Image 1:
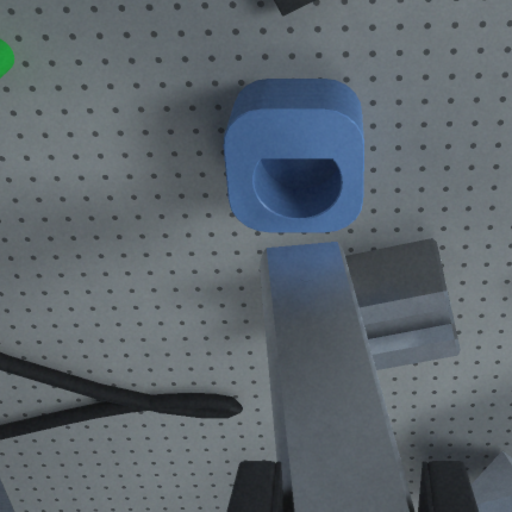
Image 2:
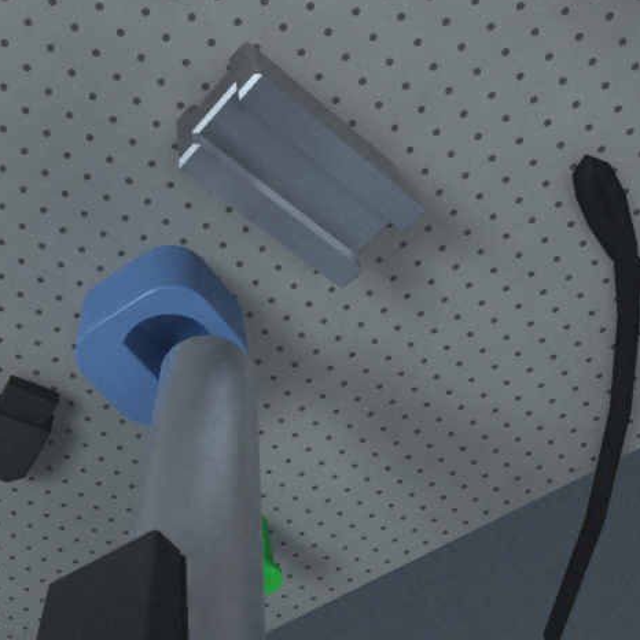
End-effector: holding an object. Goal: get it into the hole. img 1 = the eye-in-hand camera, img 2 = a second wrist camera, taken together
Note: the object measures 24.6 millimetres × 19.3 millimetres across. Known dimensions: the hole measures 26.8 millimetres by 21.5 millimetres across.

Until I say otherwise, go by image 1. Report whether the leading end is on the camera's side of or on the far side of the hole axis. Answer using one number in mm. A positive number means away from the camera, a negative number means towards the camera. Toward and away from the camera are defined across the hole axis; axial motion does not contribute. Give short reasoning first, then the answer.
Image 1: leading end at (302, 262), hole at (297, 182)
Image 2: leading end at (208, 376), hole at (169, 354)
Let g be the gap along the axis, d the offset away from image 1's camera, and s the offset to the right in image 1
s ≈ 3.5 mm
In image 1 it looks 22.8 mm out along the axis: 0.52 g + 0.86 d - 0.01 s = 22.8
In image 2 it looks 5.9 mm out along the axis: 0.6 g - 0.4 d - 0.7 s = 5.9
Solving: g = 22.5 mm, d = 12.9 mm
Answer: 12.9
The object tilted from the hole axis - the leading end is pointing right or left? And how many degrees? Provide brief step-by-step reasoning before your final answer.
Leading end at (302, 262)
50 mm back along its center line: (326, 397)
If it were straight, that would be at (292, 401)
The difference has a component of 33.6 px right
At about 4.48 px/mm, that's 33.6 / 4.48 = 7.5 mm
Its back end leans asin(7.5 / 50) = 9° that way, so its leading end points left
Answer: left, 9°
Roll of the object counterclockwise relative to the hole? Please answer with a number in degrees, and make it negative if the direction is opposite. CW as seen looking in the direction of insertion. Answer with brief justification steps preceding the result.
Across its leading end, its midline runs from (262, 266) to (341, 259)
Matched to the hole, that would run from (262, 266) to (341, 259)
So it's rolled about 0°
Answer: 0
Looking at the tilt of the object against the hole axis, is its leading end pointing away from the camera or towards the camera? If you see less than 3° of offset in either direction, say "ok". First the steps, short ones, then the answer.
If it were straight, the object would be seen about 38° from end-on
It's seen about 37° from end-on
Its back end leans 38 - 37 = 1° towards the camera, so its leading end points away from the camera
Answer: ok
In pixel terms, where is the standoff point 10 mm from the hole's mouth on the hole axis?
(295, 200)
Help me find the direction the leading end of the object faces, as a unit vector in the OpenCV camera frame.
[-0.15, -0.48, 0.86]
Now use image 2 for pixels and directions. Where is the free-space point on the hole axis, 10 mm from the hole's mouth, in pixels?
(170, 376)
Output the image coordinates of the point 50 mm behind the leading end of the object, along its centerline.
(198, 512)
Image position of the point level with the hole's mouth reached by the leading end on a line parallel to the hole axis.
(203, 325)
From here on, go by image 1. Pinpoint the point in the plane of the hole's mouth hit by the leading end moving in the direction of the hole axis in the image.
(305, 218)
